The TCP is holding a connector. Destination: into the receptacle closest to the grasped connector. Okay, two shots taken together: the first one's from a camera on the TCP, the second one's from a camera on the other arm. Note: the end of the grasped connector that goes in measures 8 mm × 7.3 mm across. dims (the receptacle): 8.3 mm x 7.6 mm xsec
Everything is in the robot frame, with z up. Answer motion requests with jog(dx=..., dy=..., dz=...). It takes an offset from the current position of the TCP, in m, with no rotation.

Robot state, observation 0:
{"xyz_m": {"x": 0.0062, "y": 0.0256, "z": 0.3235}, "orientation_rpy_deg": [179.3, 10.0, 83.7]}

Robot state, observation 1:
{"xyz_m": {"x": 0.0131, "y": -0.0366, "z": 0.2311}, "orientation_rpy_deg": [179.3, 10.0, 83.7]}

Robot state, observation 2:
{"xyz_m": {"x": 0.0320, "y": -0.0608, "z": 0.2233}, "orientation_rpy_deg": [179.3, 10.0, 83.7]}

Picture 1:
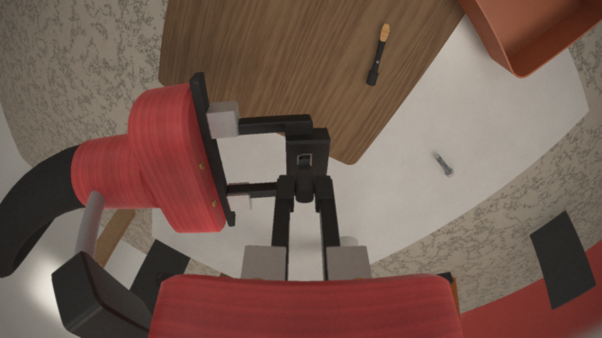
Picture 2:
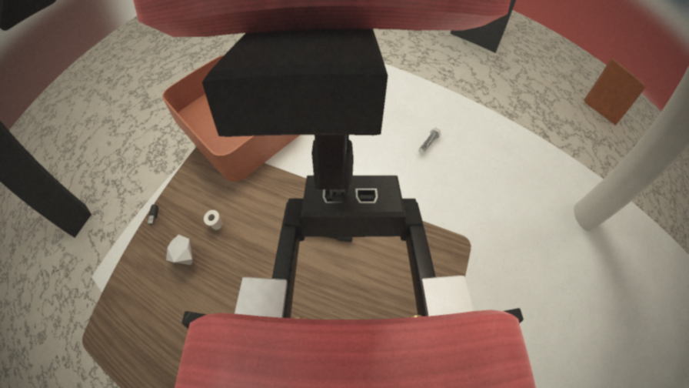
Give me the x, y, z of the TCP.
{"x": 0.0320, "y": -0.0608, "z": 0.2233}
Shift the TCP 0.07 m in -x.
jog(dx=-0.0700, dy=0.0000, dz=0.0000)
